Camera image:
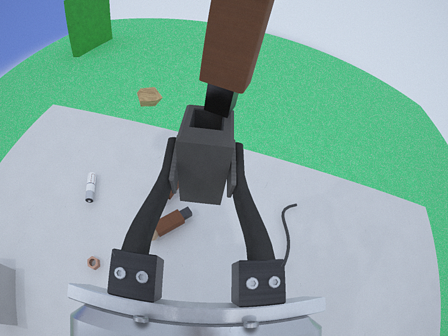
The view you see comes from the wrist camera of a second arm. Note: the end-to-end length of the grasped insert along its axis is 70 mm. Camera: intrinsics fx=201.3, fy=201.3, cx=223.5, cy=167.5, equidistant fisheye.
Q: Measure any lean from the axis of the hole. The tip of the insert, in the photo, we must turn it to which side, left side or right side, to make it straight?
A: right

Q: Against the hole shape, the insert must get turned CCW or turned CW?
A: CCW

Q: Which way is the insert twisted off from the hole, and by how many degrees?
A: Clockwise, 18°

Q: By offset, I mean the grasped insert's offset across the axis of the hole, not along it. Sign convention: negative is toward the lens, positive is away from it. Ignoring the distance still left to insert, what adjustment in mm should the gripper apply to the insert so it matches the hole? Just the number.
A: -9

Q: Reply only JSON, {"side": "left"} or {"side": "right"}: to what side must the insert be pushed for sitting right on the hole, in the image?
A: {"side": "left"}
